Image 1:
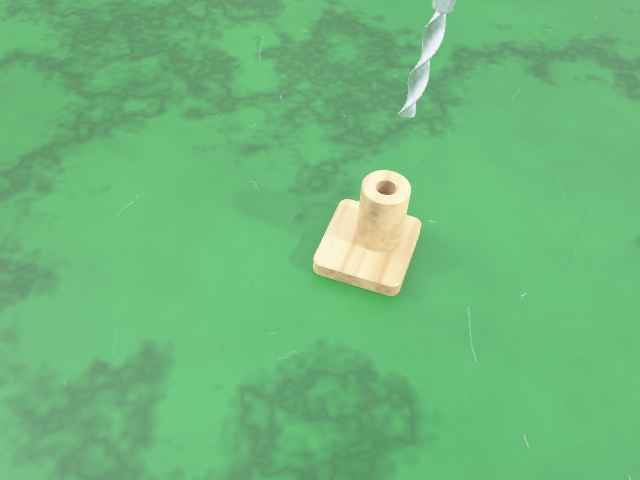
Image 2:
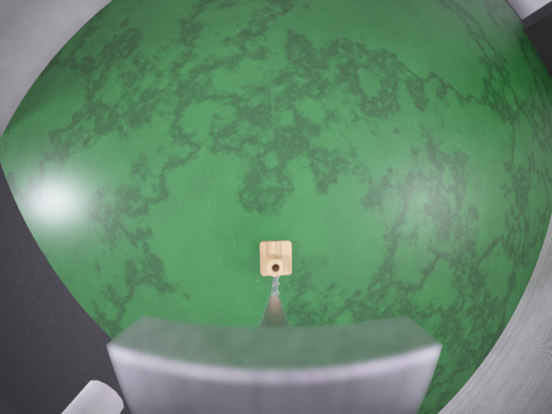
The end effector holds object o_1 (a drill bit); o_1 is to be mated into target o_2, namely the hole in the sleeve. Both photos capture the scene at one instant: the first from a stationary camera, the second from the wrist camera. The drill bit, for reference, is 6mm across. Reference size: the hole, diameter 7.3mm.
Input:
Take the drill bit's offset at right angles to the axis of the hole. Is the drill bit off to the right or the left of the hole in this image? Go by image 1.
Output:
The right
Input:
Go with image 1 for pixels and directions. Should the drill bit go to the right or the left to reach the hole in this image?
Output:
The left
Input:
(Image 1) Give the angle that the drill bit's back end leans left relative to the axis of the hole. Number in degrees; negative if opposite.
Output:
-7.6
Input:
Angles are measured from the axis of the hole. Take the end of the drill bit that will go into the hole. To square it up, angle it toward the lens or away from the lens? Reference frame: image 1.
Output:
Away from the lens
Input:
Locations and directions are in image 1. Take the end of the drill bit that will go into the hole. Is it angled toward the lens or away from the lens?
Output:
Toward the lens
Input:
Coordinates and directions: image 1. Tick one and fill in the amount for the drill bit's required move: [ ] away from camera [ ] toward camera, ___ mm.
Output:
Away from camera, 1 mm
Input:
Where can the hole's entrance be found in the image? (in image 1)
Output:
(386, 186)
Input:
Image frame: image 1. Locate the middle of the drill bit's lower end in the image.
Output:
(406, 115)
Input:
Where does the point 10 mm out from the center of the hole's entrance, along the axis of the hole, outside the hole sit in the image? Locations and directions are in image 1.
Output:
(389, 164)
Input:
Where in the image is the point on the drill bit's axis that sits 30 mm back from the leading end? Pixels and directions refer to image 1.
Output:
(435, 27)
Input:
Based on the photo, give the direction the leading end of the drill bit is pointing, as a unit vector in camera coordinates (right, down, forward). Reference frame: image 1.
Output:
[-0.18, 0.70, 0.69]
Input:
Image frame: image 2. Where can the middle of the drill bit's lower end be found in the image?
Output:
(276, 277)
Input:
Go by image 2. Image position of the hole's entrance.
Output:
(275, 268)
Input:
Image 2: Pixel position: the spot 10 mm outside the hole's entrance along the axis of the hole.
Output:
(277, 271)
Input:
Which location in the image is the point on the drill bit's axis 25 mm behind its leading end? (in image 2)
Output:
(275, 291)
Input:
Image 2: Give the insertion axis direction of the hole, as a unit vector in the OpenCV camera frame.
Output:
[-0.09, 0.00, 1.00]
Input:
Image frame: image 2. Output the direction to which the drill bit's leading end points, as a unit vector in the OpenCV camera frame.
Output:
[0.03, -0.10, 0.99]
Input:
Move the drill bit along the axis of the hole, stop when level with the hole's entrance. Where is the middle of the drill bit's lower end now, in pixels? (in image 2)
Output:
(272, 267)
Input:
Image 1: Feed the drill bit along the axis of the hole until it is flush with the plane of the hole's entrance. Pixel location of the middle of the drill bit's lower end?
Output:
(393, 188)
